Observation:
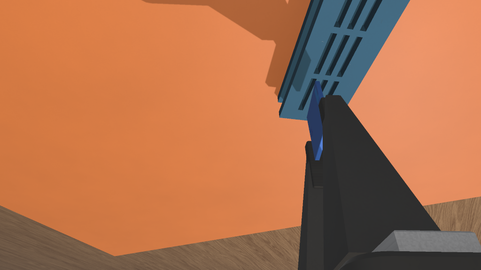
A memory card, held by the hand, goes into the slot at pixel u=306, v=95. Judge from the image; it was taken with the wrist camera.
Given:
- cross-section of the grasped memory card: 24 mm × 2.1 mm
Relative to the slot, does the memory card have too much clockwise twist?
No.
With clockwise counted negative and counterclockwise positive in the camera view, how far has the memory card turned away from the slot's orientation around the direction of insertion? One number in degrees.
+7°
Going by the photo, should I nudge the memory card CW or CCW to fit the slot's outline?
Nudge it 7° CW.
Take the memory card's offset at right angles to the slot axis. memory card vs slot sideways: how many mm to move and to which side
2.6 mm, left
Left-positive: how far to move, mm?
2.6 mm
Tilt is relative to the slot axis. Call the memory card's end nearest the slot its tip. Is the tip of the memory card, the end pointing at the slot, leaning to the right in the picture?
No
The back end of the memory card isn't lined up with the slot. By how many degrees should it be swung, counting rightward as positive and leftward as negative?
-2°
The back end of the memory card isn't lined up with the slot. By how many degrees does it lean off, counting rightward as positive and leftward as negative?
+2°
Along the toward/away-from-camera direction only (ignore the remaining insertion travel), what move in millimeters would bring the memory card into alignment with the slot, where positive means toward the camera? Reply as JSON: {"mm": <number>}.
{"mm": -5.9}
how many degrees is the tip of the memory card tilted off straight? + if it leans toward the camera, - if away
-8°
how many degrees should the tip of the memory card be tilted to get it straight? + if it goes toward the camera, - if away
+8°
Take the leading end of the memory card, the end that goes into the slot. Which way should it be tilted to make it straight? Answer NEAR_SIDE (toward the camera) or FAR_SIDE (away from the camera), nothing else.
NEAR_SIDE
